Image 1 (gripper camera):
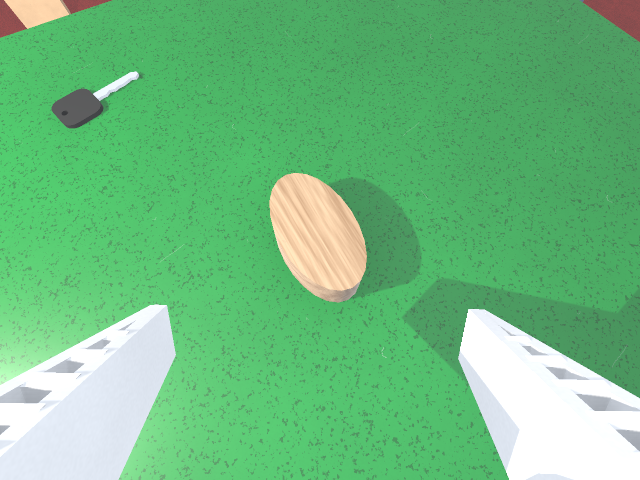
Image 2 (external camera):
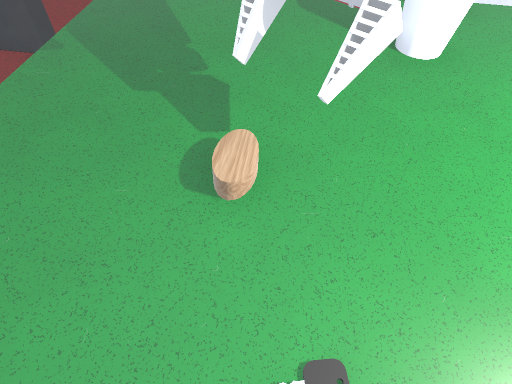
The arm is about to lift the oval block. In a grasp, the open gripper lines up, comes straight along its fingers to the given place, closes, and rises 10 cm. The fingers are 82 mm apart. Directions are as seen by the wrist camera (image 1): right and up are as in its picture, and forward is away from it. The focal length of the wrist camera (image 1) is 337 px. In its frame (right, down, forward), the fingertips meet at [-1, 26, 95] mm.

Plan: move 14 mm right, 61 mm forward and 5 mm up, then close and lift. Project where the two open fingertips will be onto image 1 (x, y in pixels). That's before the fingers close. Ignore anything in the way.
[260, 284] and [437, 287]

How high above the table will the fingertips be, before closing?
14 mm

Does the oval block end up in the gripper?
No.

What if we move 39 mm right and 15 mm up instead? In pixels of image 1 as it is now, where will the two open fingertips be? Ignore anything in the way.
[309, 277] and [601, 282]

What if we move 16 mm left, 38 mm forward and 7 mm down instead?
[171, 323] and [380, 326]

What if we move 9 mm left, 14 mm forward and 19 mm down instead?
[161, 379] and [416, 383]

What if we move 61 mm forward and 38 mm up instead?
[229, 212] and [407, 214]

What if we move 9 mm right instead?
[202, 330] and [493, 334]

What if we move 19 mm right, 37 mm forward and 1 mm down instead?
[263, 308] and [472, 311]

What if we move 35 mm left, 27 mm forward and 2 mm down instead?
[107, 316] and [335, 319]
